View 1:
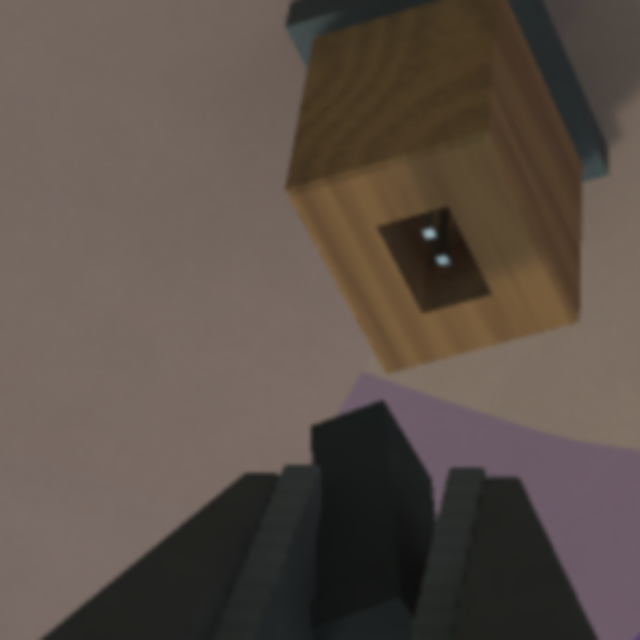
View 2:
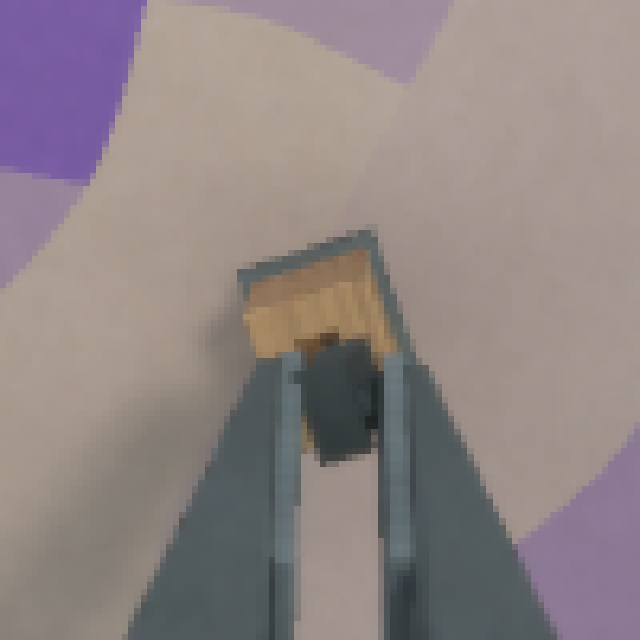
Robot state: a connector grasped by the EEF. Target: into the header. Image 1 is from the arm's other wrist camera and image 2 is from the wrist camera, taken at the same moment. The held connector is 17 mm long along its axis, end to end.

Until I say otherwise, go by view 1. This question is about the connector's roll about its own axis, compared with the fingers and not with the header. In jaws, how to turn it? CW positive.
+20°
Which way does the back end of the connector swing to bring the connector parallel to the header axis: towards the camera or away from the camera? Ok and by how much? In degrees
1° towards
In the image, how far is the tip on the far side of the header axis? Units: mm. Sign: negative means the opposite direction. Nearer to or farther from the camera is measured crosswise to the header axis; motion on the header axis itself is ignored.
3.5
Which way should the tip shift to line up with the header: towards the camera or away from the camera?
towards
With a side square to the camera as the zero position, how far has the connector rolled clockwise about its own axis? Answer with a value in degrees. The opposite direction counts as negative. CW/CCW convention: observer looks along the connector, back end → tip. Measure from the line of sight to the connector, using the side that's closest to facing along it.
-20
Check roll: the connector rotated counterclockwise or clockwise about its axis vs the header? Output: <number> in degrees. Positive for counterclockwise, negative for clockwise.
0
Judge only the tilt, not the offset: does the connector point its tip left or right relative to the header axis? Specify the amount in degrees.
8° left
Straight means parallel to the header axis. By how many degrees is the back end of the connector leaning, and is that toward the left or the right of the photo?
8°, toward the right.
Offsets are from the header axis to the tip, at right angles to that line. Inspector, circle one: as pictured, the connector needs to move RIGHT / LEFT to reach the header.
Right
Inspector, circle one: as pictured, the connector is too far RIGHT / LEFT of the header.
Left
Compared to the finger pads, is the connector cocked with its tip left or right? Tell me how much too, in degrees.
9° left
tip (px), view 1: [371, 449]
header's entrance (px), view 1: [434, 260]
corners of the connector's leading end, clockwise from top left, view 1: [309, 422], [383, 395], [431, 475], [360, 500]
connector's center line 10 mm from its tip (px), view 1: [380, 569]
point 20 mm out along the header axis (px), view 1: [414, 470]
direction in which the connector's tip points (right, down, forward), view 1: [-0.14, -0.59, 0.80]
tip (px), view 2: [356, 376]
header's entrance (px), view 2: [327, 368]
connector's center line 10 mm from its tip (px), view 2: [342, 397]
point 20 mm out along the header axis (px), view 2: [324, 416]
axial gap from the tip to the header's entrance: 15.0 mm
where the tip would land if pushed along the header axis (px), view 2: [357, 342]
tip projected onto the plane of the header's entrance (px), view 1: [390, 296]
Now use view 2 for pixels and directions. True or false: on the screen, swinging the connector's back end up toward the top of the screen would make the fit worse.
True
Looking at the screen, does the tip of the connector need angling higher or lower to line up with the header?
Higher
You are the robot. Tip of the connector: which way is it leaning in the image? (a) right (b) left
a
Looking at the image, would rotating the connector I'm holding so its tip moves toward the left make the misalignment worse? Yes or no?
No
